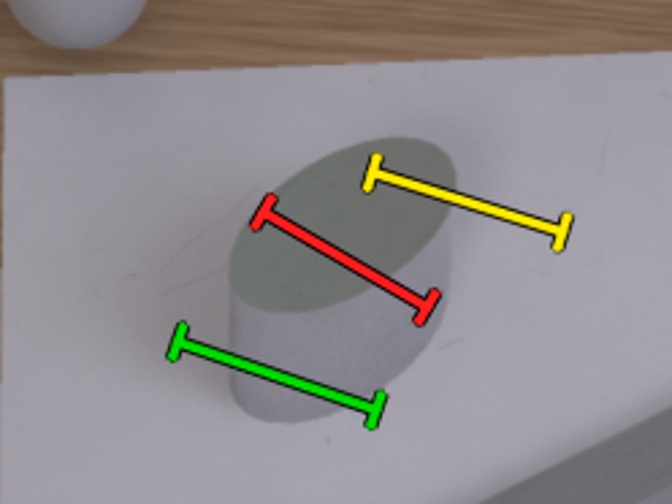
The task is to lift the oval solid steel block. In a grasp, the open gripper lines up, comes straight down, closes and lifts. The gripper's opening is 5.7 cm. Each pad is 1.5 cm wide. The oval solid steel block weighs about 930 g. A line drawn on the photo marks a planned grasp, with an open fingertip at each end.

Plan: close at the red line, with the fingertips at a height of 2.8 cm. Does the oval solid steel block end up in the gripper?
Yes
